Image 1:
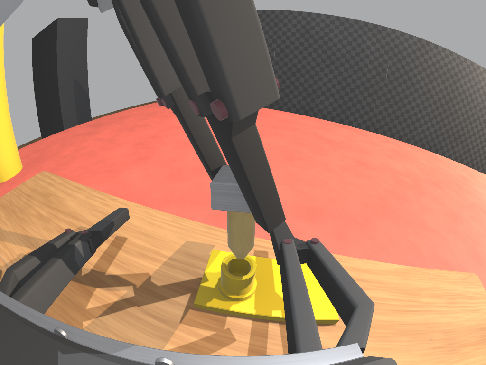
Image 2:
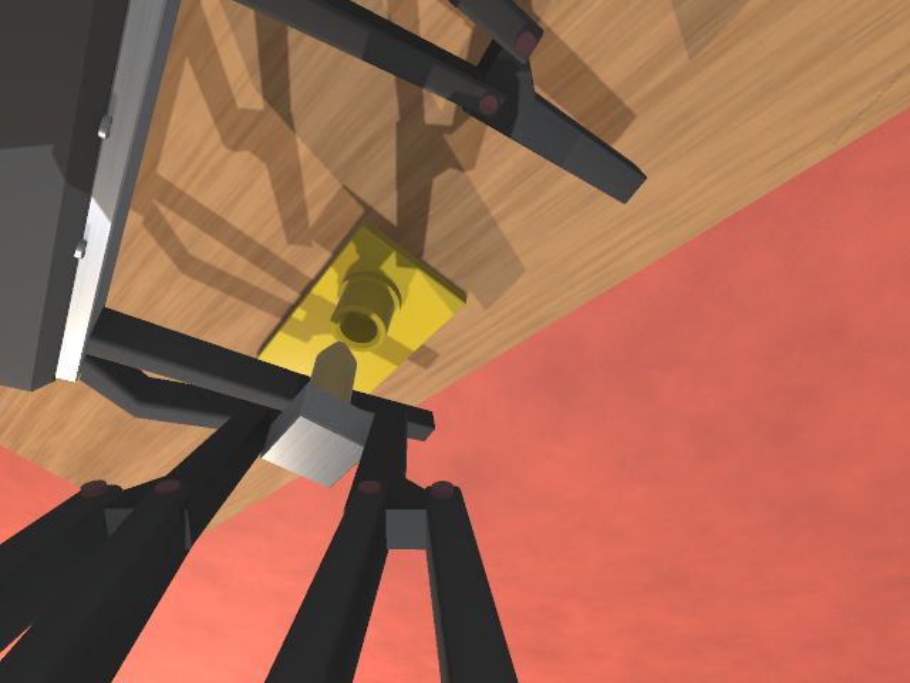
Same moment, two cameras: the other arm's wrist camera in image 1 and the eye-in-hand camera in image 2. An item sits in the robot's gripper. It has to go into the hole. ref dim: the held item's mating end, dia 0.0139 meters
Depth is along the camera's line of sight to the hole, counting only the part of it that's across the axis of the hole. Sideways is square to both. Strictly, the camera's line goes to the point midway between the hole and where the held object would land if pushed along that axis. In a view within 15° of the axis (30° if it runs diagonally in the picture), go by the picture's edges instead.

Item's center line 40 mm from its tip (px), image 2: (319, 435)
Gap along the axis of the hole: 12.7 mm
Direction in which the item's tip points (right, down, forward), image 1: [-0.02, 0.91, 0.41]
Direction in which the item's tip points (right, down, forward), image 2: [0.00, -0.64, 0.77]
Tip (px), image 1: (240, 255)
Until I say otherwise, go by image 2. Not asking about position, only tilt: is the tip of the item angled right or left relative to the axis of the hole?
Left
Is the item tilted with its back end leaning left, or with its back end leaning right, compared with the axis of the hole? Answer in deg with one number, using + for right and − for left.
6
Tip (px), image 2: (339, 347)
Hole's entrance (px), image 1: (239, 265)
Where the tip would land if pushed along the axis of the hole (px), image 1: (239, 269)
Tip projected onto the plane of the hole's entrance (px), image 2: (349, 326)
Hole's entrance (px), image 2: (357, 330)
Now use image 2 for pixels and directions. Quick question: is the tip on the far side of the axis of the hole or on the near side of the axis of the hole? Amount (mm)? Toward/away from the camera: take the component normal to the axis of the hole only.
Near side, 0.4 mm
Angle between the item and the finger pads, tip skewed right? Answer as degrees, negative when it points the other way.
0
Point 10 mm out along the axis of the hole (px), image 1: (240, 254)
